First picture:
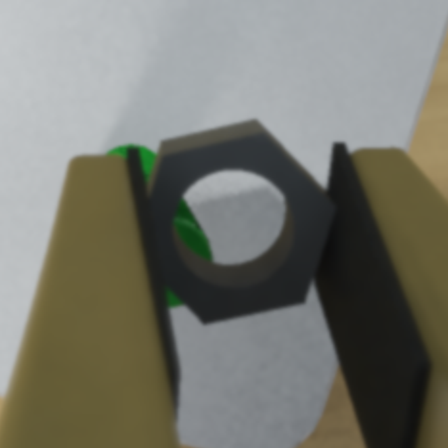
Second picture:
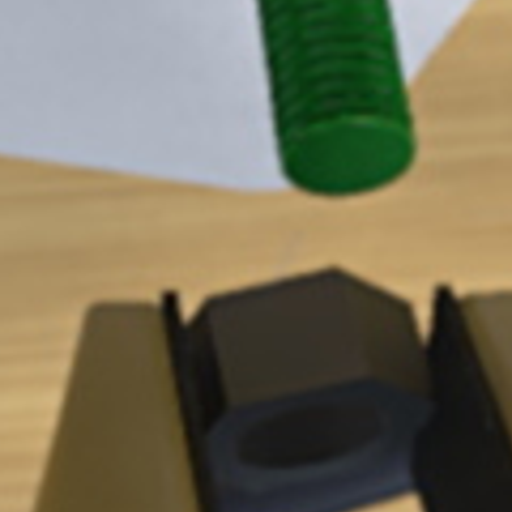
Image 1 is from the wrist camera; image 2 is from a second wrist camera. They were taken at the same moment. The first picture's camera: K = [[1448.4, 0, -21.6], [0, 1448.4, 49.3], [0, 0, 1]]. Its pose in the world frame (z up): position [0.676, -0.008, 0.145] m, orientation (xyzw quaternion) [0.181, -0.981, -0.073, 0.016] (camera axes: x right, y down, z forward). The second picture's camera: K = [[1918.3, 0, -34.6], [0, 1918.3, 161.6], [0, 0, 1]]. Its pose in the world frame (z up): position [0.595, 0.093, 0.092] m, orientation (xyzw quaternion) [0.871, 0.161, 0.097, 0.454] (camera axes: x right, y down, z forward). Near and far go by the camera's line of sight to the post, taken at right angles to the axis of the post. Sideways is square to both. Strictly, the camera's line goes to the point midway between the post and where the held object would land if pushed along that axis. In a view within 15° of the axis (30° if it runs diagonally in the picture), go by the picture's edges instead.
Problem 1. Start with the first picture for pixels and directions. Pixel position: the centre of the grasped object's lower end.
(228,209)
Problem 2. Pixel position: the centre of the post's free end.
(167,264)
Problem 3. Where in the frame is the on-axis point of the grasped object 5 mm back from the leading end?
(231,223)
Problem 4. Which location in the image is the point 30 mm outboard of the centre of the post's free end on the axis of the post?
(233,408)
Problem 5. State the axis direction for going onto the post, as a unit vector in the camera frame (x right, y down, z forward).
[-0.01, -0.15, 0.99]
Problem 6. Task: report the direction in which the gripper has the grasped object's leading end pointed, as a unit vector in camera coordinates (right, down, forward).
[0.11, -0.11, 0.99]
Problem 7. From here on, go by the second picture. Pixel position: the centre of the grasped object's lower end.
(281,327)
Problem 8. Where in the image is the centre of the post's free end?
(348,162)
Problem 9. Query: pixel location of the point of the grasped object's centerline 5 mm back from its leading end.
(302,407)
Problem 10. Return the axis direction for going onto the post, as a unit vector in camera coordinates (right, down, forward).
[-0.02, -0.82, 0.57]
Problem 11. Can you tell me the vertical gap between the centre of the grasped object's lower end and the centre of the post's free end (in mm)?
7
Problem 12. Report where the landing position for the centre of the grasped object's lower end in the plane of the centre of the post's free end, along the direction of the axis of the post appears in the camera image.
(268,225)
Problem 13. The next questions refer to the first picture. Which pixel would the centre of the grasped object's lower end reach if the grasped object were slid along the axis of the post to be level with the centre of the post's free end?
(213,187)
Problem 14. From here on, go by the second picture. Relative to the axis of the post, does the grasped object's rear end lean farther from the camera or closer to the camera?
Farther
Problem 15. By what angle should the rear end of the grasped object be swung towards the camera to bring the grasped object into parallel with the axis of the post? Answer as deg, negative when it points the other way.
+3.9
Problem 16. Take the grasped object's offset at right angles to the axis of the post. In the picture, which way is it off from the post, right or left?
left
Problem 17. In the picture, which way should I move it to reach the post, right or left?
right
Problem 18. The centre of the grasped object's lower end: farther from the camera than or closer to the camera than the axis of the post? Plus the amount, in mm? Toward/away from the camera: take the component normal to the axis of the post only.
5 mm farther
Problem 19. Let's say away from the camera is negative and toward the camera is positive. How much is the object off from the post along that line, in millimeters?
-5 mm
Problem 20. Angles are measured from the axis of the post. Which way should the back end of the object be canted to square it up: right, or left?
It should be canted left.
